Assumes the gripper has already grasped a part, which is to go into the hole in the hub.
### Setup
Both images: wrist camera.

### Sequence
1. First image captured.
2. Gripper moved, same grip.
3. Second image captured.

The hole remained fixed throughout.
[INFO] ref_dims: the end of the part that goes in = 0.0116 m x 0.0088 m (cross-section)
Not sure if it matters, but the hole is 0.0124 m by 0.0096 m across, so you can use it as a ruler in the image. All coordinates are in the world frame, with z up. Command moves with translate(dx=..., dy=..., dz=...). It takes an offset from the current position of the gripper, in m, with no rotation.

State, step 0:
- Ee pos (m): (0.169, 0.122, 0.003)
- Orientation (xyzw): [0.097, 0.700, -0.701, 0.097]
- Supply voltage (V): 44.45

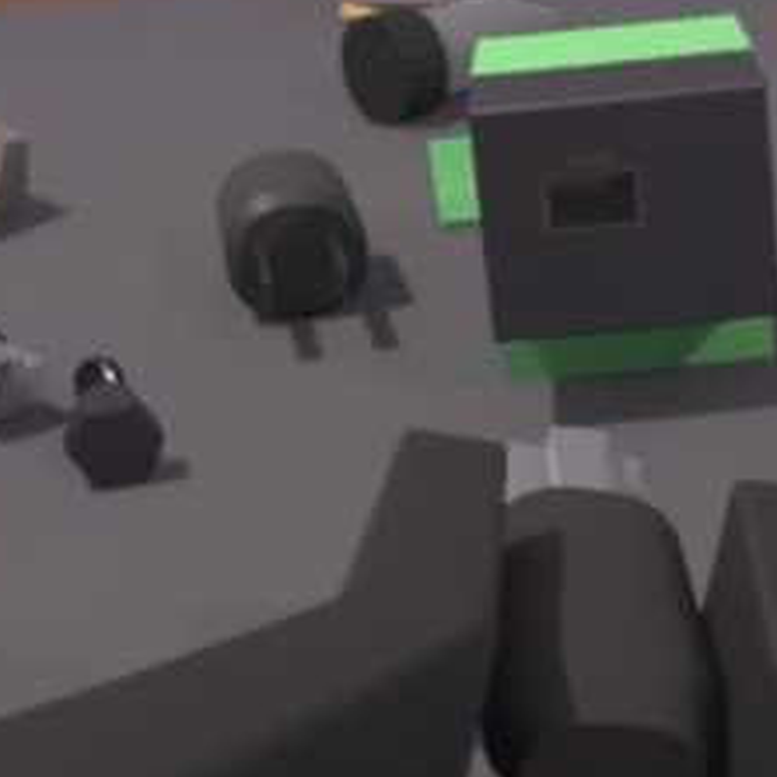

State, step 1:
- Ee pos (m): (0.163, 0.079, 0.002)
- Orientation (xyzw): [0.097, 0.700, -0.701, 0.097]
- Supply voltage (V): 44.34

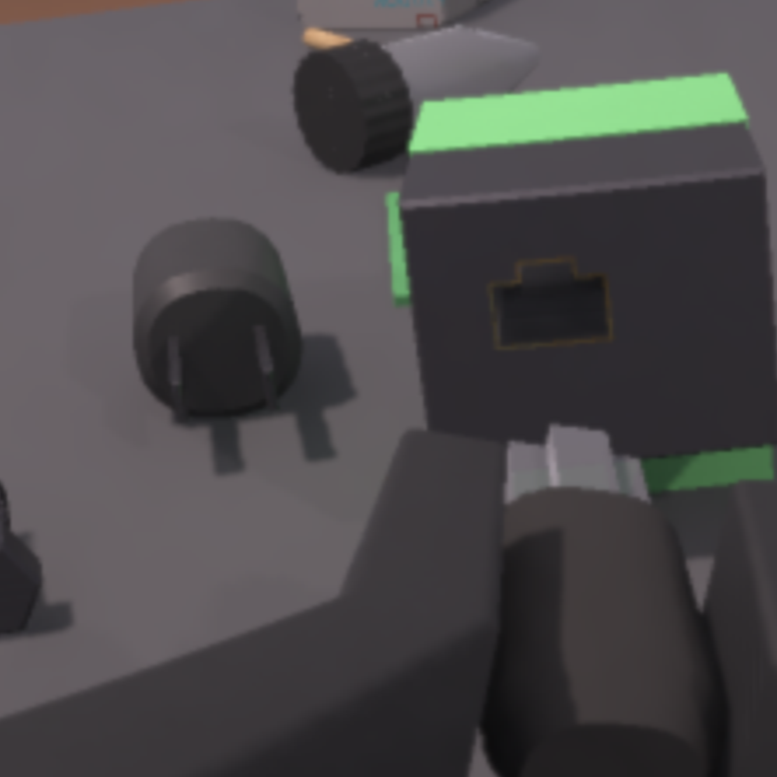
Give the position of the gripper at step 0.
(0.169, 0.122, 0.003)
